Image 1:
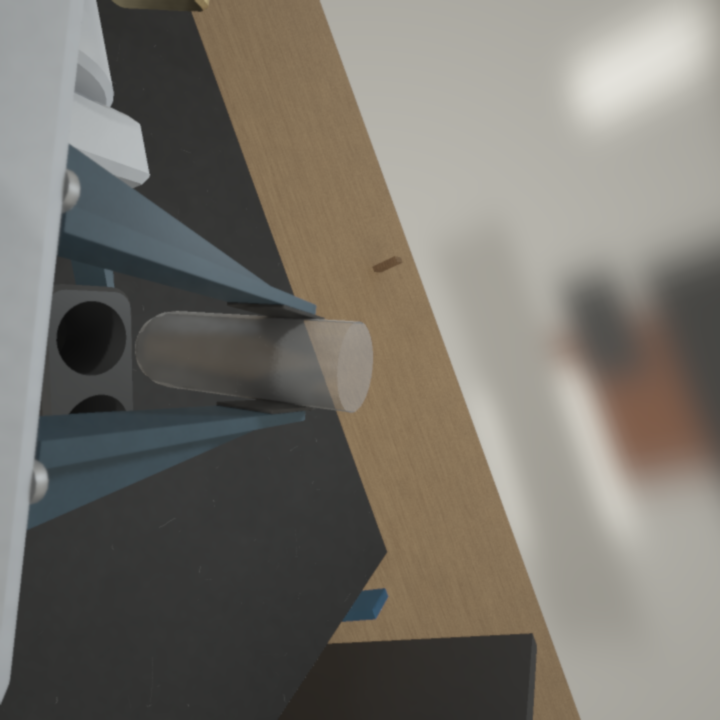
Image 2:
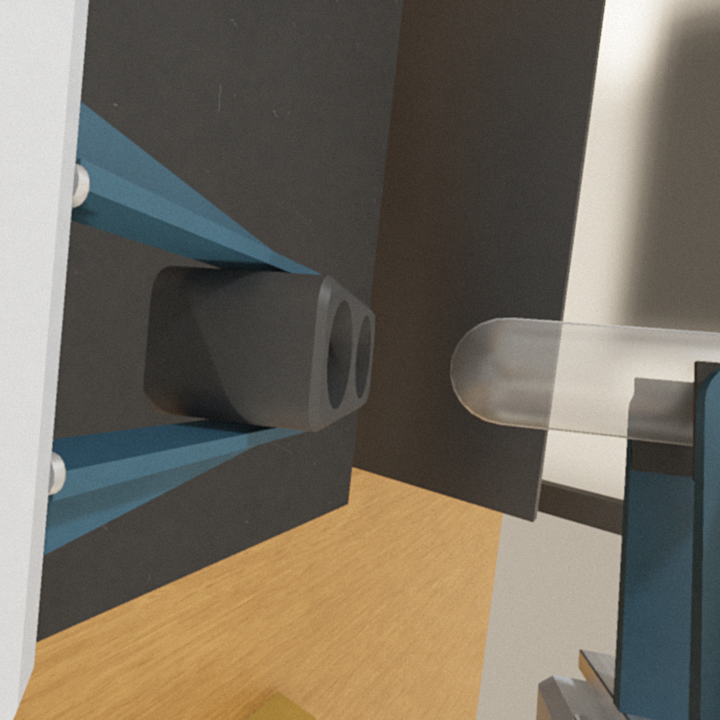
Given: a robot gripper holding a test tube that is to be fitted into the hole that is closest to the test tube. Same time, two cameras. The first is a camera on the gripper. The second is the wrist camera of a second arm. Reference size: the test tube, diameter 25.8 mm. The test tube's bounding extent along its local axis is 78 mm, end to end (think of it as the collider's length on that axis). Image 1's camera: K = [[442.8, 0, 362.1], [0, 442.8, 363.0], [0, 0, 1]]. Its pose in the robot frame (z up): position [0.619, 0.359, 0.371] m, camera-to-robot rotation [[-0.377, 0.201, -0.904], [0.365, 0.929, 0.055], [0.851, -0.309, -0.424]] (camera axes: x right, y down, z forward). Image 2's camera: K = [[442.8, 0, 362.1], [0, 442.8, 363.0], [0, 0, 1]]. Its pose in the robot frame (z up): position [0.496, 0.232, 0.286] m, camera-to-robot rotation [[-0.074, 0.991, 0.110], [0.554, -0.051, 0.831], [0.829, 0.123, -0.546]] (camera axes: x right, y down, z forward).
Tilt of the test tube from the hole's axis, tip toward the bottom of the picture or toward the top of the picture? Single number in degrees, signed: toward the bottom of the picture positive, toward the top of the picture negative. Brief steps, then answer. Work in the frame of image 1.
Tip at (149, 346)
50 mm back along its center line: (271, 358)
If it were straight, that would be at (271, 359)
The difference has a component of 0.5 px toward the top of the picture
At about 3.27 px/mm, that's 0.5 / 3.27 = 0.2 mm
Its rear end leans asin(0.2 / 50) = 0° that way
So: 0
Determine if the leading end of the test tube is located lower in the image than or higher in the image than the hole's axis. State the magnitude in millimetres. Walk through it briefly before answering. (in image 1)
Tip at (149, 346), hole at (94, 338)
Gap along the axis ≈ 27.7 mm
Pushed straight in, it lands at (93, 341)
Its miss has a component of 2.6 px toward the bottom of the picture
Scale that way ≈ 2.7 px/mm
Offset = 2.6 / 2.7 = 1.0 mm
So: 1.0 mm lower
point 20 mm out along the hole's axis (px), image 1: (133, 342)
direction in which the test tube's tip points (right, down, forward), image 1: [-0.93, -0.09, 0.37]
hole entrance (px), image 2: (341, 354)
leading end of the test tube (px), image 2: (451, 366)
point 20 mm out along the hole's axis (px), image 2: (419, 362)
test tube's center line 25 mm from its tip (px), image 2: (558, 376)
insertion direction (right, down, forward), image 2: [-0.98, -0.09, 0.17]
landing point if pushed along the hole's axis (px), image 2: (341, 356)
